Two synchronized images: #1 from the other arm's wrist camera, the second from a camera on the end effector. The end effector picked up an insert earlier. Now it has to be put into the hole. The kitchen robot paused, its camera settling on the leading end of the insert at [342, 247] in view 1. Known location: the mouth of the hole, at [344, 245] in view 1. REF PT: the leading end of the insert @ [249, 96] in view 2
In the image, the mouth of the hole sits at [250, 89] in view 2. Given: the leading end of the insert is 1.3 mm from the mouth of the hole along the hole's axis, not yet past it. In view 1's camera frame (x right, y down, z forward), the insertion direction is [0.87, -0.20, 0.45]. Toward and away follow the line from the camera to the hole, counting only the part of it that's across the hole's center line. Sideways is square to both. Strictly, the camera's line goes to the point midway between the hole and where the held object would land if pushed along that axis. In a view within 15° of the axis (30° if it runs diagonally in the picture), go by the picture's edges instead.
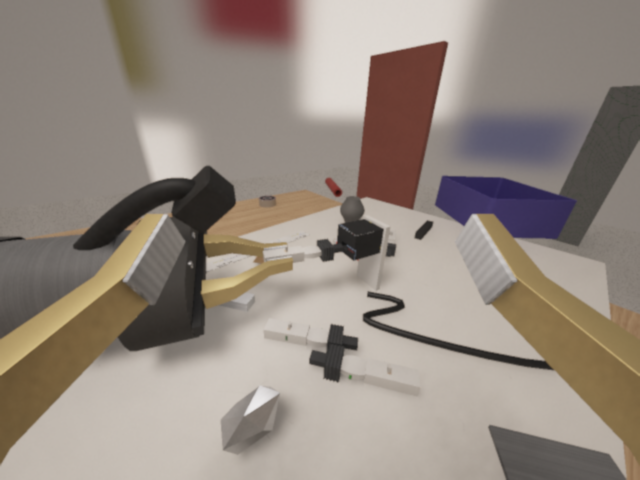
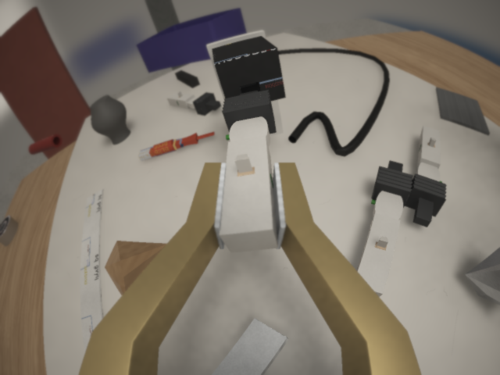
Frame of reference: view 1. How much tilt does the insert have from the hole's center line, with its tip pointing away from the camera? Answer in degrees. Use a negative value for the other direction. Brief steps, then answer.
If it were straight, the insert would be seen about 58° from end-on
It's seen about 67° from end-on
Its back end leans 67 - 58 = 9° away from the camera, so its tip points towards the camera
Final answer: -9
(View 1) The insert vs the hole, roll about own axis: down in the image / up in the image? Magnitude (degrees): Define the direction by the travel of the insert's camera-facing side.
0°
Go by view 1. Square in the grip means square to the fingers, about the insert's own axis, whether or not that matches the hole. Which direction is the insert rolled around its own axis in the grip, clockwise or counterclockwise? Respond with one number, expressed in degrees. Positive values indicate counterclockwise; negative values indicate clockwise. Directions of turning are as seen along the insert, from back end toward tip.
13
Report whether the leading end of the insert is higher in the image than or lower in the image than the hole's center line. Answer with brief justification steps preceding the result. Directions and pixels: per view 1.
Tip at [342, 247], hole at [344, 245]
Gap along the axis ≈ 1.3 mm
Pushed straight in, it lands at [343, 247]
Its miss has a component of 1.7 px down in the image
Scale that way ≈ 1.04 px/mm
Offset = 1.7 / 1.04 = 1.6 mm
Final answer: Lower
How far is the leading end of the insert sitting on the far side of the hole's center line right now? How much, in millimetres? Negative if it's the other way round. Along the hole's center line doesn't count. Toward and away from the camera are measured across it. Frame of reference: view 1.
2.6
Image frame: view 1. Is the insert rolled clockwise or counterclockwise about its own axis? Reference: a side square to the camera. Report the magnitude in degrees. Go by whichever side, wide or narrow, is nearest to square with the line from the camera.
Hard to tell from this view: somewhere between 72° clockwise and 22° clockwise. I'd look again from closer, or from another side.
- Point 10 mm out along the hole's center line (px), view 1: [335, 247]
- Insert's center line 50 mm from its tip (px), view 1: [291, 255]
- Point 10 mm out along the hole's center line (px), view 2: [254, 98]
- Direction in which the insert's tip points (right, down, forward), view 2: [0.00, -0.75, 0.66]
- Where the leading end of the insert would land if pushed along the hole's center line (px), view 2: [249, 95]
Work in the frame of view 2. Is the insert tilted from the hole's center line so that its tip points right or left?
Right
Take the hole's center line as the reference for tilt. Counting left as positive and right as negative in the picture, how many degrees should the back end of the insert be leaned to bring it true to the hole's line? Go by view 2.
-10°
